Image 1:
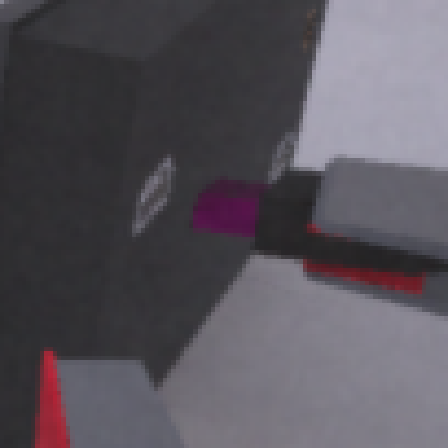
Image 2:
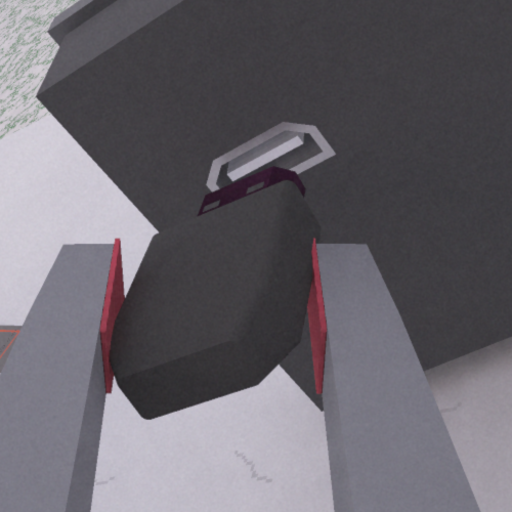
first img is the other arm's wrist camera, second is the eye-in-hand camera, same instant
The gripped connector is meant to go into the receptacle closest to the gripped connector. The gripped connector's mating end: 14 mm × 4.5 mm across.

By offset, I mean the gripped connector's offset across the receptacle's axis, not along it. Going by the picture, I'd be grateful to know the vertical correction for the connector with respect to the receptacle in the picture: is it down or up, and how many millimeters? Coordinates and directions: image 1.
Down, 0.7 mm

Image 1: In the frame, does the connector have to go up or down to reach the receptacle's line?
It has to go down in the frame.

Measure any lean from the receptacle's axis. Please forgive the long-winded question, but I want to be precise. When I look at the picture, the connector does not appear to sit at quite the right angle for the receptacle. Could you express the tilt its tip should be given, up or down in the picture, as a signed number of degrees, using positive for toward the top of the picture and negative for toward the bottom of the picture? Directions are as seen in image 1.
+6°

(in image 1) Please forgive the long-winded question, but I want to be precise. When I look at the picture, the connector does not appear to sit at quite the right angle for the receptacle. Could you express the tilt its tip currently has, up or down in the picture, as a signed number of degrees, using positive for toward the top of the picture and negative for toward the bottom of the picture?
-6°

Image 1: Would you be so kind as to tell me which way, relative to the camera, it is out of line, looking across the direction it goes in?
Toward the camera

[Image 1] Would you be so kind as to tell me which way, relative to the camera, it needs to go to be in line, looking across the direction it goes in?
Away from the camera

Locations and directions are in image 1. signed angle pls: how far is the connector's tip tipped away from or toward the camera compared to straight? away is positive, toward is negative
+4°

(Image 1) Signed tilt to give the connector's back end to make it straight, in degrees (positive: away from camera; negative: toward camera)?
+4°
